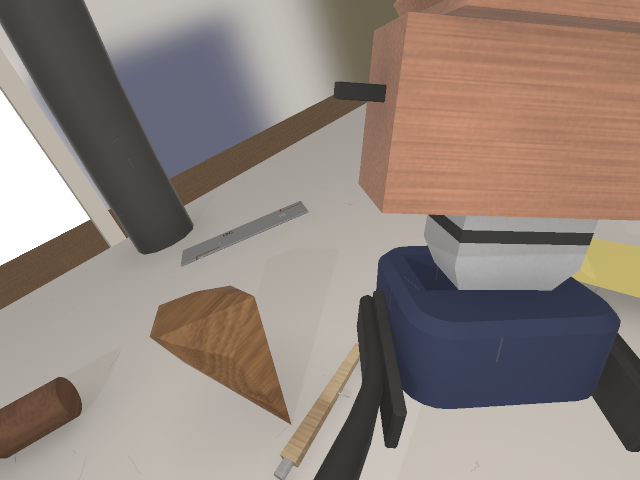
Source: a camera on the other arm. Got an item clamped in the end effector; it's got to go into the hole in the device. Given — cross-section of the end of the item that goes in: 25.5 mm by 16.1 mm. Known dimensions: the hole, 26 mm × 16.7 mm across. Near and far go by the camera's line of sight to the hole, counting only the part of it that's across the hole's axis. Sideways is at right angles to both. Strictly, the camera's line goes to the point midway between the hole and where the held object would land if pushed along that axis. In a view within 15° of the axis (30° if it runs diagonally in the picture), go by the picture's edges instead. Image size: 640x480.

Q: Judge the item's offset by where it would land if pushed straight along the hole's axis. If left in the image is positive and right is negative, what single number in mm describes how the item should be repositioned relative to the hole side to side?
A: +4.1 mm
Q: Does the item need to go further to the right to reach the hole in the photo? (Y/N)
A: N
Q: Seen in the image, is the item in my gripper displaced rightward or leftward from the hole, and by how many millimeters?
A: Rightward, 4.1 mm
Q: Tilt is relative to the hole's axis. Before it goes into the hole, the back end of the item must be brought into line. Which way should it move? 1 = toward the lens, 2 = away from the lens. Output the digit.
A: 1
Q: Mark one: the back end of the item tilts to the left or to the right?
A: right
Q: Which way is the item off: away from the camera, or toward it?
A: toward
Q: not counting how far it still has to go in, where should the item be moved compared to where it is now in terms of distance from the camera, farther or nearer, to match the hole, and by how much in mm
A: farther, 2.5 mm
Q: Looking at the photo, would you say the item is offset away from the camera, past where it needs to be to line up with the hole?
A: No
